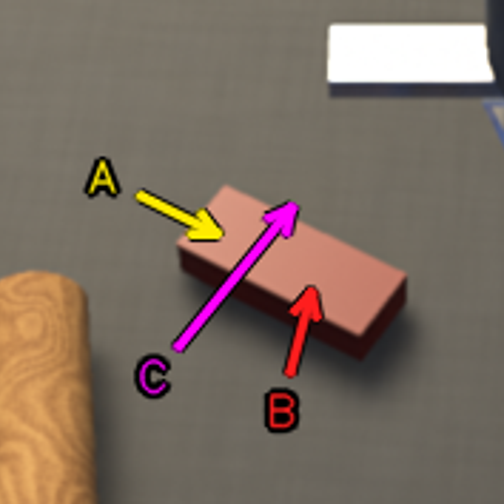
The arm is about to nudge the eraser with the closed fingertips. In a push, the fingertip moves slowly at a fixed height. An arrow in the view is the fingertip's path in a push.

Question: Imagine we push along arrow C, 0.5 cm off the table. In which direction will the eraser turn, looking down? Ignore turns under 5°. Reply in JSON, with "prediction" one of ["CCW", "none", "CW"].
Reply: {"prediction": "CW"}

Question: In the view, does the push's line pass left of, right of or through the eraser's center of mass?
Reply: Left of it

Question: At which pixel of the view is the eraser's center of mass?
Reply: [292, 272]

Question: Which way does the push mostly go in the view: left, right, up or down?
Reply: up
